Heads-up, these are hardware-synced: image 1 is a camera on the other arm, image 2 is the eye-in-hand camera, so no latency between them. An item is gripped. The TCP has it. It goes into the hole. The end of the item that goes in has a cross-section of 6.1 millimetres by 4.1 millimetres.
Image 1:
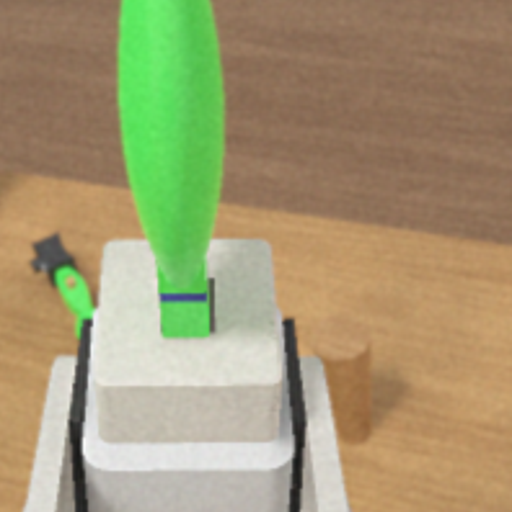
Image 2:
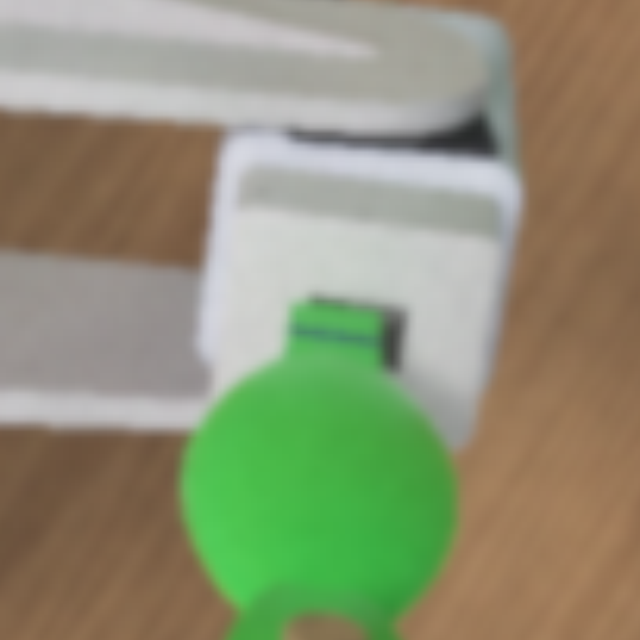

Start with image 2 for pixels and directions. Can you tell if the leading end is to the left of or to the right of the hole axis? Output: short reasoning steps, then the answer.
Leading end at [330, 331], hole at [354, 333]
Gap along the axis ≈ 0.5 mm
Pushed straight in, it lands at [331, 328]
Its miss has a component of 23.7 px left
Scale that way ≈ 14.72 px/mm
Offset = 23.7 / 14.72 = 1.6 mm
Answer: Left

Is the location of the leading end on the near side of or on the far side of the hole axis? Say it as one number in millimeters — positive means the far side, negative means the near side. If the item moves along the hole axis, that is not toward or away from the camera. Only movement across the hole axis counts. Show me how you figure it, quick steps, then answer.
Image 2: leading end at [330, 331], hole at [354, 333]
Image 1: leading end at [186, 314], hole at [187, 304]
Let g be the gap along the axis, d the offset away from image 2's camera, and s the offset to the right in image 2
s ≈ -1.6 mm
In image 2 it looks 0.0 mm out along the axis: 0.45 g + 0.9 d + 0.01 s = 0.0
In image 1 it looks -0.8 mm out along the axis: 0.69 g + 0.06 d + 0.72 s = -0.8
Solving: g = 0.5 mm, d = -0.2 mm
Answer: -0.2

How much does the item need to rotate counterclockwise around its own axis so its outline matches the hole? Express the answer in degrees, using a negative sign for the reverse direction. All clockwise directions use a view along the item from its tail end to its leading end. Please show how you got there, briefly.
Across its leading end, its midline runs from [286, 325] to [375, 338]
Matched to the hole, that would run from [286, 326] to [375, 337]
So it's rolled about 1° clockwise
Answer: 1

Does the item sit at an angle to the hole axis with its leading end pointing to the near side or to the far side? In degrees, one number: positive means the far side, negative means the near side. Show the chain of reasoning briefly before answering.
Leading end at [330, 331]
30 mm back along its center line: [318, 539]
If it were straight, that would be at [315, 558]
The difference has a component of 19.0 px to the near side
At about 14.66 px/mm, that's 19.0 / 14.66 = 1.3 mm
Its tail end leans asin(1.3 / 30) = 2° that way, so its leading end points to the far side
Answer: 2

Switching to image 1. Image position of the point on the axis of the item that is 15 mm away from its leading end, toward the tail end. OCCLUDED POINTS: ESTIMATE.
[177, 188]

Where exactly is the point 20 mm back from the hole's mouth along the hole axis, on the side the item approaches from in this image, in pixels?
[187, 134]

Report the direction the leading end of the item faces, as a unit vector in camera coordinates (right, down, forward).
[0.04, 0.80, 0.59]

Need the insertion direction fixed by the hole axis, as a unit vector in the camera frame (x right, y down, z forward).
[0.00, 0.80, 0.59]

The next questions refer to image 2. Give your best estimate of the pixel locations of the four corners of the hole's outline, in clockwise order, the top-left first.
[308, 294], [410, 307], [399, 372], [299, 359]

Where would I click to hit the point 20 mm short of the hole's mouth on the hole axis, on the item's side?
[347, 476]

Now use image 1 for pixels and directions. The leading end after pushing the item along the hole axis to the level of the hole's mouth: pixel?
[186, 317]
